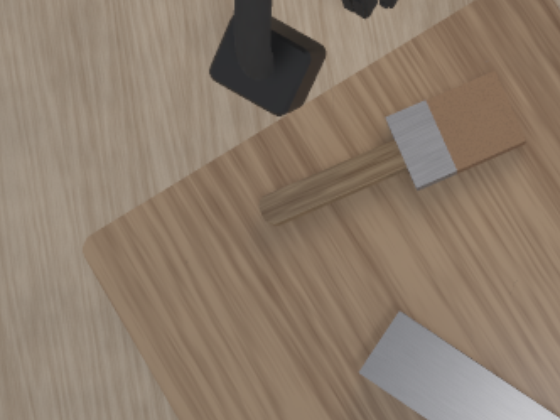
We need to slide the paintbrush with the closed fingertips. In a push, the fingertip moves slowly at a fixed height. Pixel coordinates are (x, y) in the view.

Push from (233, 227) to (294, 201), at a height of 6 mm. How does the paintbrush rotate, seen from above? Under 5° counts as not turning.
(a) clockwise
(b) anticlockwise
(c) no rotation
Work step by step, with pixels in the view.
In the view, it goes mostly right.
The center of mass is at (410, 150).
The push's line passes through the center of mass.
Pushing right, through the center of mass, slides it with almost no turn.
Answer: c
